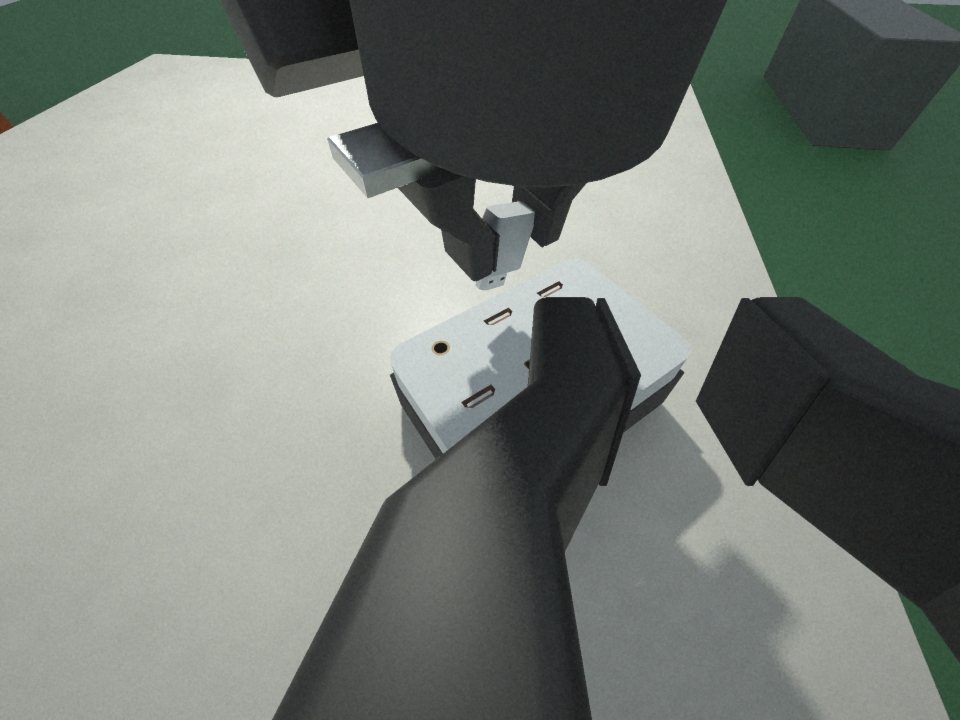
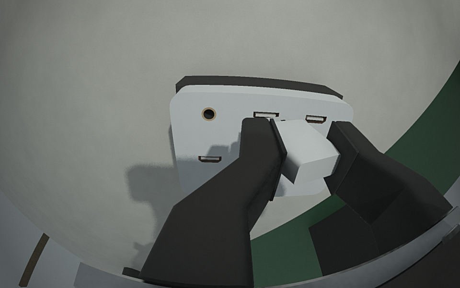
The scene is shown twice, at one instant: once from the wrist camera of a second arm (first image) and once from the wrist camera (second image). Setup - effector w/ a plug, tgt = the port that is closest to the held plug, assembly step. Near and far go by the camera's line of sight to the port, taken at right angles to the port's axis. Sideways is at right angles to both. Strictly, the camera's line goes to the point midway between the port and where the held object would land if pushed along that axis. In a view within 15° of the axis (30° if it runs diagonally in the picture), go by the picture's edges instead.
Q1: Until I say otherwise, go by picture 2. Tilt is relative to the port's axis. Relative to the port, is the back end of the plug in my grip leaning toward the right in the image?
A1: Yes
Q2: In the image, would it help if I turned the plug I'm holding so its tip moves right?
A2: Yes
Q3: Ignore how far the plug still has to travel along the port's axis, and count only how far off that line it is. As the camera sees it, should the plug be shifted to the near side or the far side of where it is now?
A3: the far side
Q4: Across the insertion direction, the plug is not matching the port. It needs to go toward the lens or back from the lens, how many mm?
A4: Back from the lens, 4.4 mm.
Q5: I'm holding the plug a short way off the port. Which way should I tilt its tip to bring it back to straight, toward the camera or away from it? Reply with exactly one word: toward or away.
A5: away
